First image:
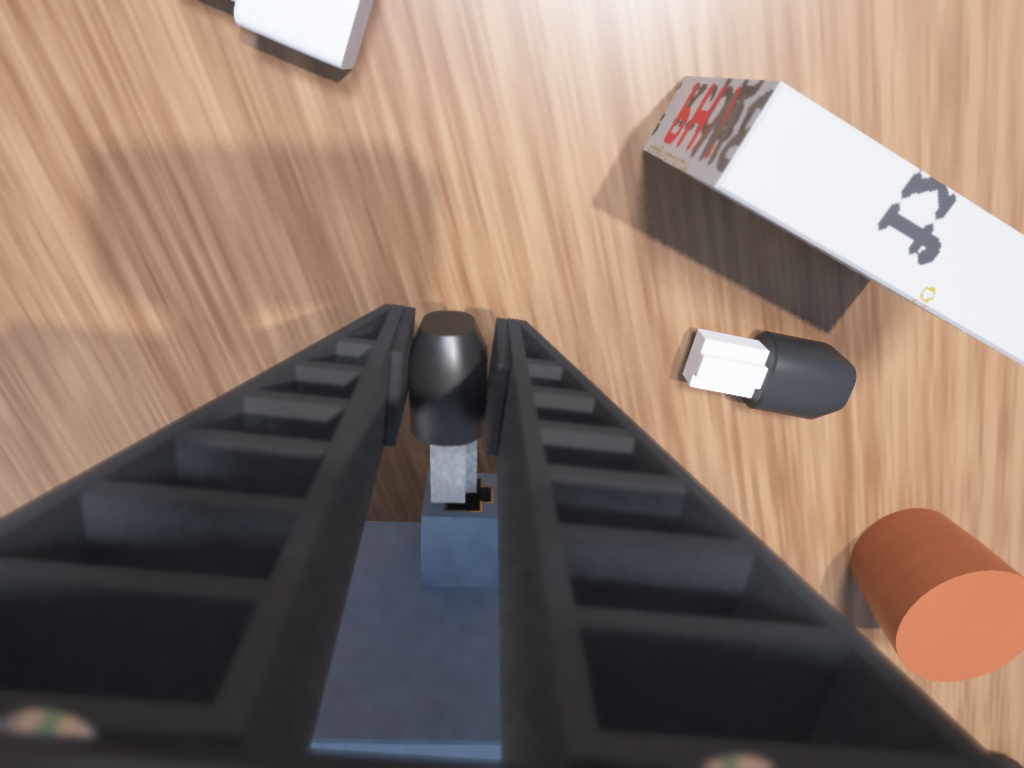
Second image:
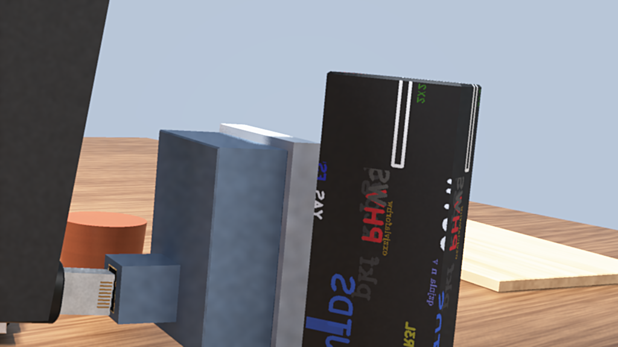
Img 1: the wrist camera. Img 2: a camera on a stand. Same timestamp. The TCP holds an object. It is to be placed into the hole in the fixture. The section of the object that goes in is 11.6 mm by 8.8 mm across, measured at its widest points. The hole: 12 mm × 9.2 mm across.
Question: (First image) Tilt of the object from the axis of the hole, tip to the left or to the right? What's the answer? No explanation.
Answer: Right

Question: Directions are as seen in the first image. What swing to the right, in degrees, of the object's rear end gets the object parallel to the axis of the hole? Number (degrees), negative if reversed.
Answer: 2

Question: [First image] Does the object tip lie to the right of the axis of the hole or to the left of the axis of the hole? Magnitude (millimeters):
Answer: Left, 3.0 mm

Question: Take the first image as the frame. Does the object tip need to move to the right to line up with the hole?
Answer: Yes

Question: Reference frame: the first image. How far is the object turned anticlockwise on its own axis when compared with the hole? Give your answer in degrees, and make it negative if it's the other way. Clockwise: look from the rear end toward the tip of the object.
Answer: 0

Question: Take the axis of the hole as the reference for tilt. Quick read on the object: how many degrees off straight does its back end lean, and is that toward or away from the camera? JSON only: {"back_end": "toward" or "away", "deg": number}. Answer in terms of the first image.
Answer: {"back_end": "toward", "deg": 4}

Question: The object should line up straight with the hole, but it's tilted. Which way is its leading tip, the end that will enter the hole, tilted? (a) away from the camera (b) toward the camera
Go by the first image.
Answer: a
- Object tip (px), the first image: (449, 485)
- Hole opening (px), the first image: (463, 493)
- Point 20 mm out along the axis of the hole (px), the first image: (467, 406)
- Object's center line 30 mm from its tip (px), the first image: (448, 353)
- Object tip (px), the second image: (108, 292)
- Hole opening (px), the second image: (111, 288)
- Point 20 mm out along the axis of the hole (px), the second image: (40, 290)
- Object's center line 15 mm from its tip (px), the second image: (55, 290)
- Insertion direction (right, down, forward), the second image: [0.88, 0.03, 0.47]
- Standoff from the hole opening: 1.7 mm
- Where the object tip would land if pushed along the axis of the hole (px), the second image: (114, 292)
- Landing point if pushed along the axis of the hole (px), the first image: (449, 492)

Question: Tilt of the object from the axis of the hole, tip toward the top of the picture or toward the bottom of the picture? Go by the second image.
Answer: Down
